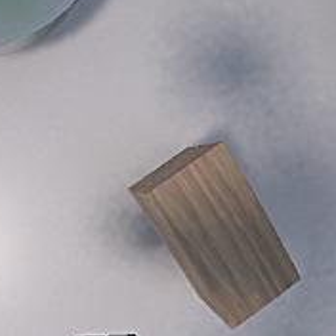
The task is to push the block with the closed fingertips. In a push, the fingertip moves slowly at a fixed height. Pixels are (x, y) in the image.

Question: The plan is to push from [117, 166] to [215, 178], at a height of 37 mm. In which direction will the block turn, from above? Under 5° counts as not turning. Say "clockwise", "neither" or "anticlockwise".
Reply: clockwise
